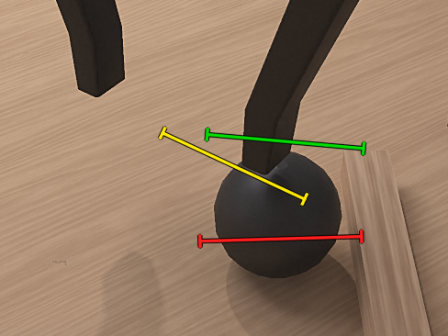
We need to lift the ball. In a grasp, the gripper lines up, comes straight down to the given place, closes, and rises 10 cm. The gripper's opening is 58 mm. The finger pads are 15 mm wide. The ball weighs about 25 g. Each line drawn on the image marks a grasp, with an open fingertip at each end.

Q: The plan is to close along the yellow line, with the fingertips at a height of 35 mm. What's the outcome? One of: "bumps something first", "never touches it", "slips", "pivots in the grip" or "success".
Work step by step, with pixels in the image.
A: Open fingertips: (162, 133) and (304, 199)
Way in: a finger hits the ball at (307, 187).
Answer: bumps something first
